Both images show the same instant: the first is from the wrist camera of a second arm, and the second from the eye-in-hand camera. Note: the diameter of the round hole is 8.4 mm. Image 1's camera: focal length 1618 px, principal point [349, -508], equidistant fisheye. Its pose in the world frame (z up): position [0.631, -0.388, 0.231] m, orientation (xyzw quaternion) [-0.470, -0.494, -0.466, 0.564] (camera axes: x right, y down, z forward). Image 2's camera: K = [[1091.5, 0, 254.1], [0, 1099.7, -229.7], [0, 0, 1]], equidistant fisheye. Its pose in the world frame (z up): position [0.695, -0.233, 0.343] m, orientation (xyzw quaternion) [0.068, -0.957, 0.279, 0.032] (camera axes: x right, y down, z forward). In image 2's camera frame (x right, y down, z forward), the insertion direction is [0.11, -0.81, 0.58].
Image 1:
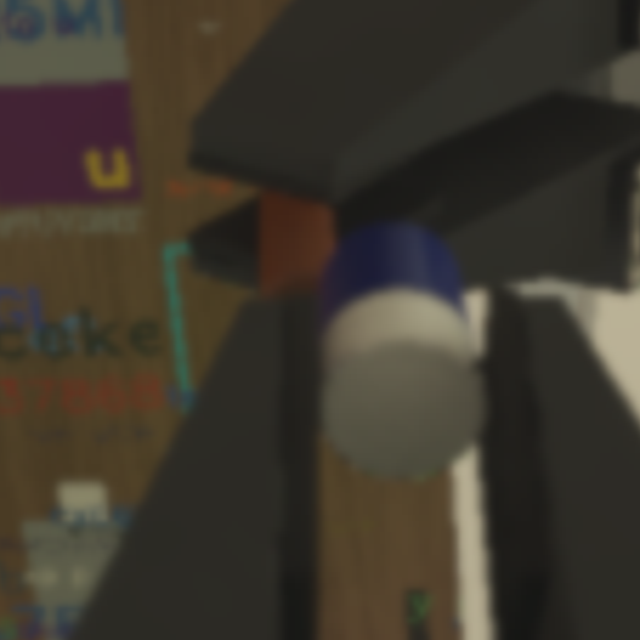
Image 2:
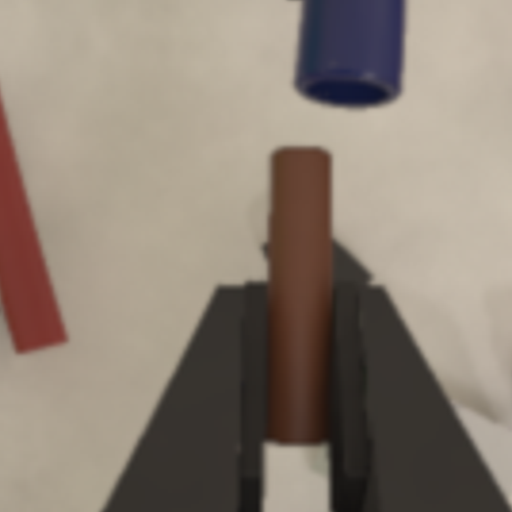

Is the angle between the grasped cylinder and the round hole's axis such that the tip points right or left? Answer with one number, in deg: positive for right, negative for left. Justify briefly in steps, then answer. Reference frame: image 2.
Tip at [300, 151]
30 mm back along its center line: [297, 439]
If it were straight, that would be at [271, 438]
The difference has a component of 25.9 px right
At about 10.34 px/mm, that's 25.9 / 10.34 = 2.5 mm
Its tail end leans asin(2.5 / 30) = 5° that way, so its tip points left
=> -5
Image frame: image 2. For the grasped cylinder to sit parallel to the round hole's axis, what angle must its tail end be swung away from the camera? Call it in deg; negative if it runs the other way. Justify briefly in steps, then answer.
If it were straight, the grasped cylinder would be seen about 74° from end-on
It's seen about 77° from end-on
Its tail end leans 77 - 74 = 3° farther from the camera, so its tip points closer to the camera
=> -3
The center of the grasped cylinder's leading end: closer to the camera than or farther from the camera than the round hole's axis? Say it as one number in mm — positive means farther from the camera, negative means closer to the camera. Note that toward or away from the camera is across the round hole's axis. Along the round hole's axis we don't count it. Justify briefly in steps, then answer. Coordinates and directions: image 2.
Image 2: tip at [300, 151], round hole at [347, 92]
Image 1: tip at [301, 307], round hole at [390, 284]
Let g be the gap along the axis, d the offset away from image 2's camera, and s the offset to the right in image 2
s ≈ -4.2 mm
In image 2 it looks 6.5 mm out along the axis: 0.94 g + 0.33 d + 0.01 s = 6.5
In image 1 it looks -7.4 mm across the axis (right is positive): -0.99 d + 0.16 s = -7.4
Solving: g = 4.6 mm, d = 6.8 mm
=> 6.8
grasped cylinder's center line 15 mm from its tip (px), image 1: [296, 235]
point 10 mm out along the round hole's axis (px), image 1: [385, 243]
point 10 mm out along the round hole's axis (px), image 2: [339, 189]
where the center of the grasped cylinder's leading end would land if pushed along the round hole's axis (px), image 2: [304, 110]
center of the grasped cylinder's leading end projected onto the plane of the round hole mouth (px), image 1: [300, 327]
